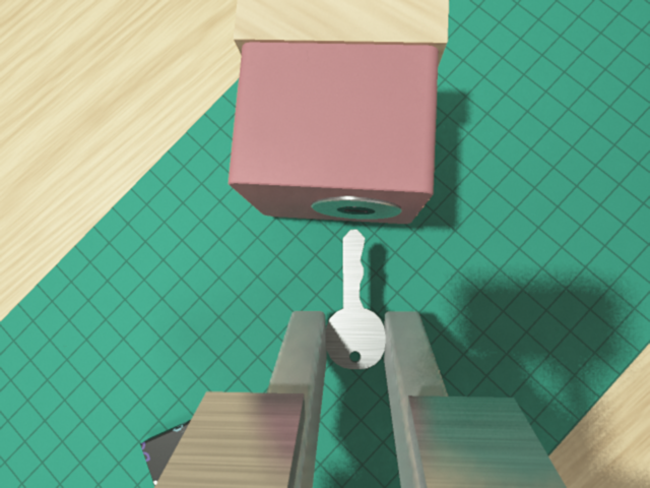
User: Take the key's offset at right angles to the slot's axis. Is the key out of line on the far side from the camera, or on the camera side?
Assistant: On the far side from the camera, 3.5 mm.
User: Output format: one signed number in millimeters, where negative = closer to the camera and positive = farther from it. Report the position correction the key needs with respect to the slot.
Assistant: -3.5
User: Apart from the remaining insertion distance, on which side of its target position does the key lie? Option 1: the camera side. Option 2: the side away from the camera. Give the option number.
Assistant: 2
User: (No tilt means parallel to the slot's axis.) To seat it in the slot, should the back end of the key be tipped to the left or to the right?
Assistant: left
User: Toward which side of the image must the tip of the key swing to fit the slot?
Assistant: Right
